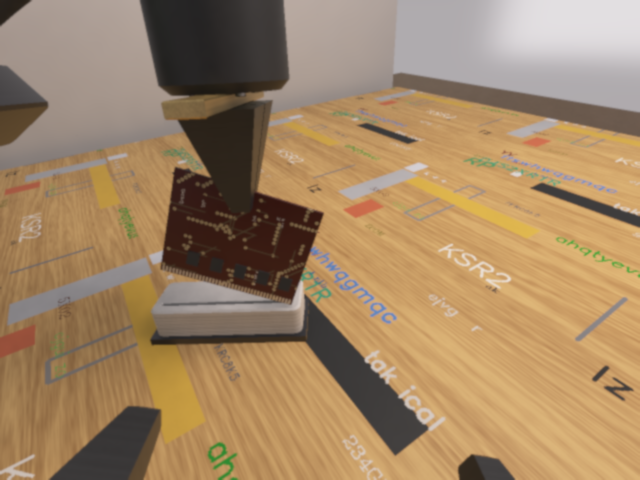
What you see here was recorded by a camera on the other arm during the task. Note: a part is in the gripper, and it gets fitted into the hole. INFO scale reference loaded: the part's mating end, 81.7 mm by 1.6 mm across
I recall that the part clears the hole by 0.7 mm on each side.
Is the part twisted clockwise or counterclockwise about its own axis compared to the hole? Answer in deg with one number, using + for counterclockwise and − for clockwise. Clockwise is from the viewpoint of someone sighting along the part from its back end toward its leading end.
0
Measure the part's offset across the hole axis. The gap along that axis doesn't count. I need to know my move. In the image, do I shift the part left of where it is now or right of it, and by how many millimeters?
Left of it, 3.4 mm
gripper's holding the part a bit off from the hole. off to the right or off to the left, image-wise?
to the right
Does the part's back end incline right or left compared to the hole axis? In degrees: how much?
Right, 20 degrees
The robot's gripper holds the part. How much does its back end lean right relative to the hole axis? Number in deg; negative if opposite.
20
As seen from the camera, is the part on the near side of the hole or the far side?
near
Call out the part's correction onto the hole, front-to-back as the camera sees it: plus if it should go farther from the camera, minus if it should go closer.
+5.3 mm
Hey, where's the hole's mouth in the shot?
(225, 302)
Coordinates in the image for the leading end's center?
(227, 287)
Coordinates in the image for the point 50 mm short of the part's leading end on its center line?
(245, 216)
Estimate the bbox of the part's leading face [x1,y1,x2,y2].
[163, 269, 288, 304]
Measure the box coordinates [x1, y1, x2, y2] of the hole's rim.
[161, 299, 288, 305]
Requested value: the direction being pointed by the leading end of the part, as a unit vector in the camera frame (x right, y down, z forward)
[-0.31, 0.84, 0.44]
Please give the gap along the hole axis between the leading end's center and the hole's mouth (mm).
14.6 mm
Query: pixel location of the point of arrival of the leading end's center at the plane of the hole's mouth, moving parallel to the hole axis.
(231, 306)
